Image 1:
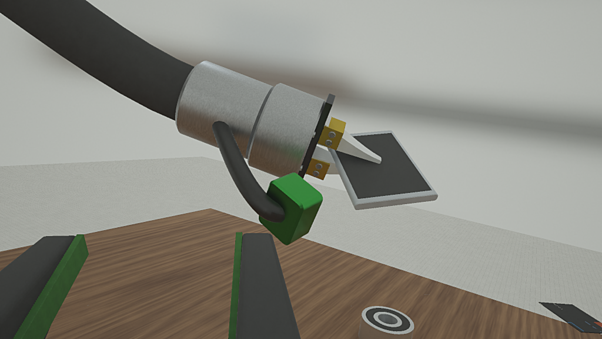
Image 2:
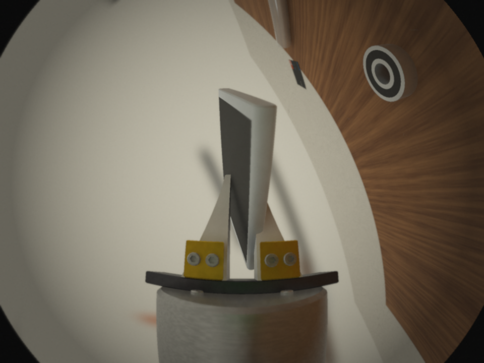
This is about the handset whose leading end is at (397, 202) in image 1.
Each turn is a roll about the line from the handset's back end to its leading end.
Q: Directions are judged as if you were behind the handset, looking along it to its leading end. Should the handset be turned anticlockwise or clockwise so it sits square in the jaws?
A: anticlockwise
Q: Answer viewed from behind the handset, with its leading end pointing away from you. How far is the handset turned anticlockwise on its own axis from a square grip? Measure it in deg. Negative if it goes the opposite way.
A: -16
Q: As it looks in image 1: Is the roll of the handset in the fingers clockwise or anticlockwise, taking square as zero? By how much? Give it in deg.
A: anticlockwise, 16°
